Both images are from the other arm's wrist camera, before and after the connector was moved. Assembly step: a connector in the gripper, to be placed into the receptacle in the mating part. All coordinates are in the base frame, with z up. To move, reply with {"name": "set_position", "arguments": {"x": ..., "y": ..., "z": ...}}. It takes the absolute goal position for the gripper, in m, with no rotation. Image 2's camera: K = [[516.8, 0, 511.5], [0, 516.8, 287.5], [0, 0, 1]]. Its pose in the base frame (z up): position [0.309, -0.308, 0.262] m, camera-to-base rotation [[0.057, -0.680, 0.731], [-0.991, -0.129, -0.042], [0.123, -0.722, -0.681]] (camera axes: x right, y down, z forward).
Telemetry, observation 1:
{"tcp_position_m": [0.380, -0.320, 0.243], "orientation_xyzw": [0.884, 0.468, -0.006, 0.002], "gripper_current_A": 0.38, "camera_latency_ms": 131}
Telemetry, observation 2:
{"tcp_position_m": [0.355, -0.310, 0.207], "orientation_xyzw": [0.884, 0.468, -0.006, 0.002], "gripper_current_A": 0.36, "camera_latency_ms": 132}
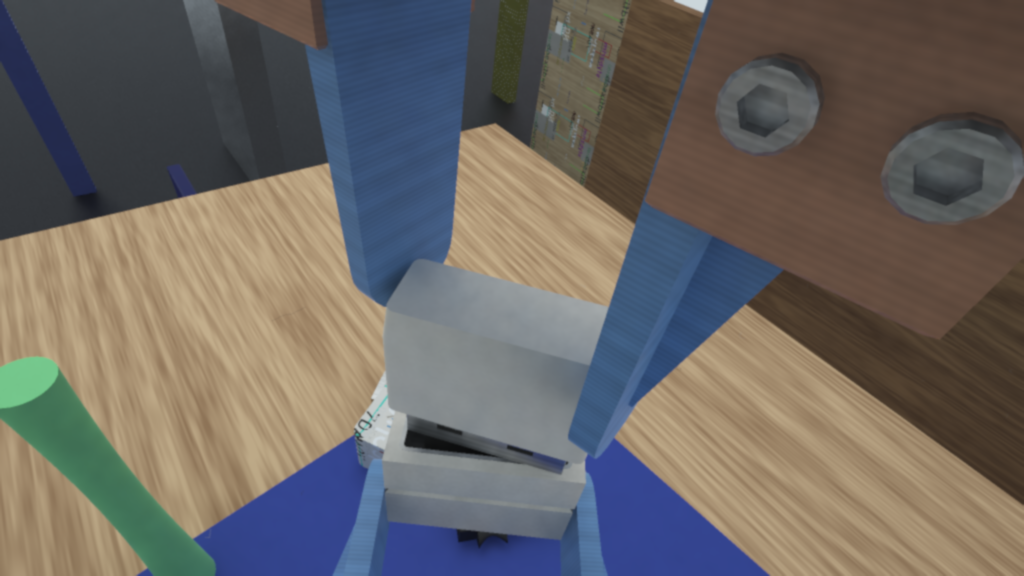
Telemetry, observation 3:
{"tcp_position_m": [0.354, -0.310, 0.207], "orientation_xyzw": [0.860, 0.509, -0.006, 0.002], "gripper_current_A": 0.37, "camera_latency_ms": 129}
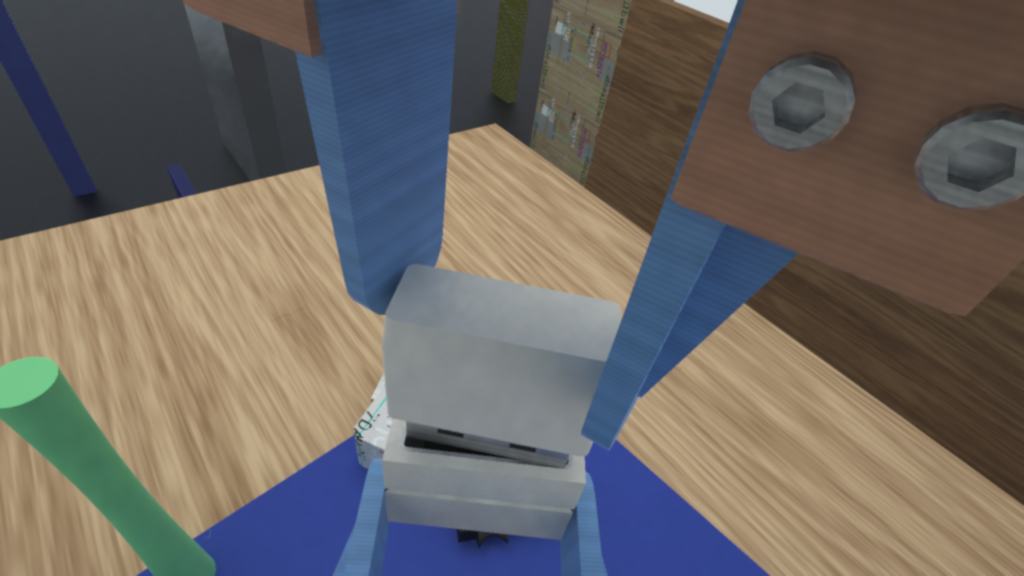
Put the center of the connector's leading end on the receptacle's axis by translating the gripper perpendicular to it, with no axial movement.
{"name": "set_position", "arguments": {"x": 0.354, "y": -0.310, "z": 0.207}}
